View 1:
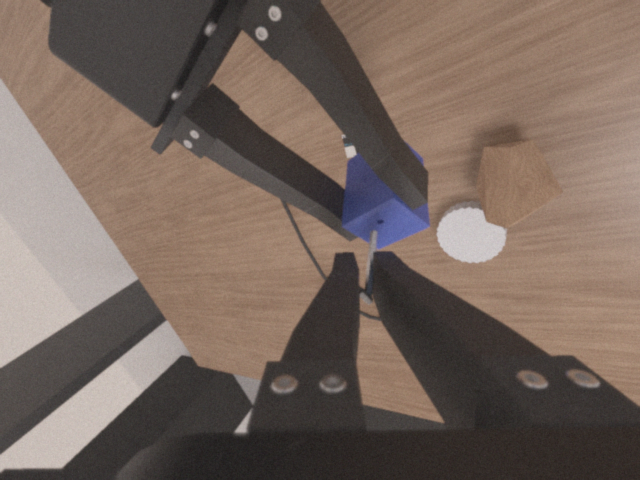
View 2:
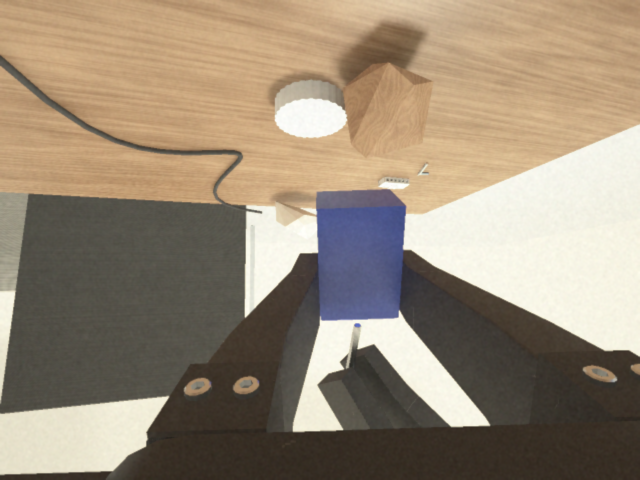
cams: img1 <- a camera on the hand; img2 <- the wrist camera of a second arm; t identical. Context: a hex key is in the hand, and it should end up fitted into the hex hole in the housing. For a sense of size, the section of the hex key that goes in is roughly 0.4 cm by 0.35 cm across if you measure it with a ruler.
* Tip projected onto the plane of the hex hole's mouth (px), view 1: (374, 221)
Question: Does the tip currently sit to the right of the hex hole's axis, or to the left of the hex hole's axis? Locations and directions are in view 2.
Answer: Left
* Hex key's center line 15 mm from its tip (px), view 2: (353, 349)
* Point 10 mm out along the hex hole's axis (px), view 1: (380, 238)
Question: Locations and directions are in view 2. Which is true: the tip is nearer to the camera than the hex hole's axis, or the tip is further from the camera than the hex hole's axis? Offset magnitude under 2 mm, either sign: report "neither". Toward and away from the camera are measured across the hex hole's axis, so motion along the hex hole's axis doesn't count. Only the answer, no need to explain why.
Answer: Nearer
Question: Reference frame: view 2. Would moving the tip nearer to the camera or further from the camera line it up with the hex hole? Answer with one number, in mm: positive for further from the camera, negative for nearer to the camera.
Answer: +3
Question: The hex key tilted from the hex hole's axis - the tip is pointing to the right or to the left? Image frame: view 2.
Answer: Right
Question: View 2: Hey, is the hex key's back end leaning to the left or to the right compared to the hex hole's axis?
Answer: Left
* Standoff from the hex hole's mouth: 6 mm
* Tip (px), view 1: (374, 231)
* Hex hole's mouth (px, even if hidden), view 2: (361, 310)
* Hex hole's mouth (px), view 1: (380, 222)
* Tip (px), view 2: (357, 325)
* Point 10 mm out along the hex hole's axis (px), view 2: (361, 328)
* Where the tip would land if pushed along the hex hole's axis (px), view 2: (357, 313)
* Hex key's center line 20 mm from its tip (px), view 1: (370, 268)
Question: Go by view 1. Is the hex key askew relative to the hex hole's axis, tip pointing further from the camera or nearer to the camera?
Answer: Nearer
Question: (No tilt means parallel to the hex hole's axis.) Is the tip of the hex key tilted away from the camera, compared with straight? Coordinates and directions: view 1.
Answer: No
